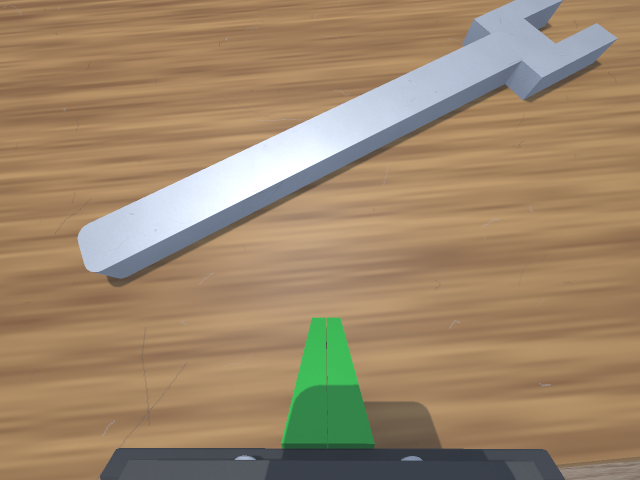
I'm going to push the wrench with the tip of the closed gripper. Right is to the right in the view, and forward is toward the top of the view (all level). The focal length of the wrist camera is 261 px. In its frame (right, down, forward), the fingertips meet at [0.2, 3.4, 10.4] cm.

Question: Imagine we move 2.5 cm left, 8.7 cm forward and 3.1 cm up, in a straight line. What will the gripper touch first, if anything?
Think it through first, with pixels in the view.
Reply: Path of the gripper's tip: [326, 323] to [261, 91]
Height above the table: 0.9 cm to 4.0 cm
Nothing is in the way.
Answer: Nothing

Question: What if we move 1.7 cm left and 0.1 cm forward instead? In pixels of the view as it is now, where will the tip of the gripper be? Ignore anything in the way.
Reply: [283, 322]

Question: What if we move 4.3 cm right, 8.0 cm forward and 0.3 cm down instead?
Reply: [411, 157]
